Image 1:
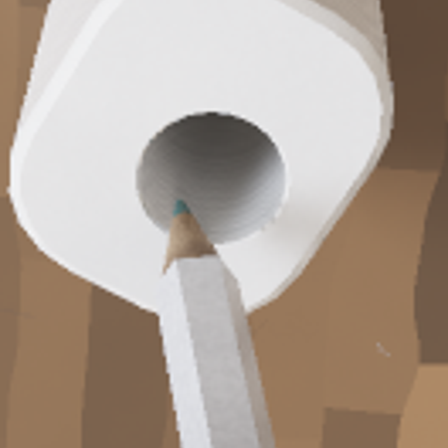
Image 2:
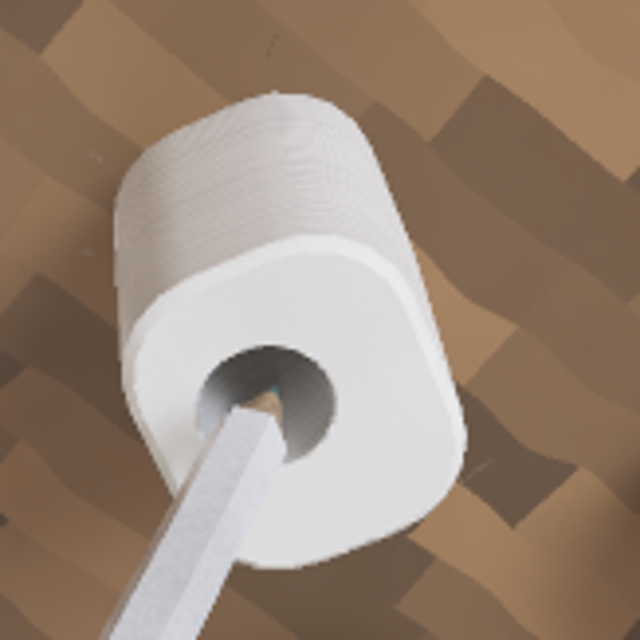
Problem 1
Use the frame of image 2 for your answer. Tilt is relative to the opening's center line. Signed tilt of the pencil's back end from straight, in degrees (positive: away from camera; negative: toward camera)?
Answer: -4°
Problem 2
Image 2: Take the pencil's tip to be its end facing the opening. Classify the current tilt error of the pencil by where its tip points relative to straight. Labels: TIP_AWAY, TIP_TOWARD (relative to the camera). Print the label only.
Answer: TIP_AWAY
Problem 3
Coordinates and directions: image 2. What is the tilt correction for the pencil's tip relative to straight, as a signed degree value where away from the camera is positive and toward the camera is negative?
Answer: -4°
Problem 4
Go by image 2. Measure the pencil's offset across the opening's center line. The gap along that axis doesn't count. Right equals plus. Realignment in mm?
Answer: -1.4 mm
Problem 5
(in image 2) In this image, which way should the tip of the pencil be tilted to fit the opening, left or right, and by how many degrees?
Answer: Left, 17 degrees
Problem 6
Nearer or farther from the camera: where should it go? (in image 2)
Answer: farther
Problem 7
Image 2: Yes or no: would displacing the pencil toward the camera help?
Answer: No
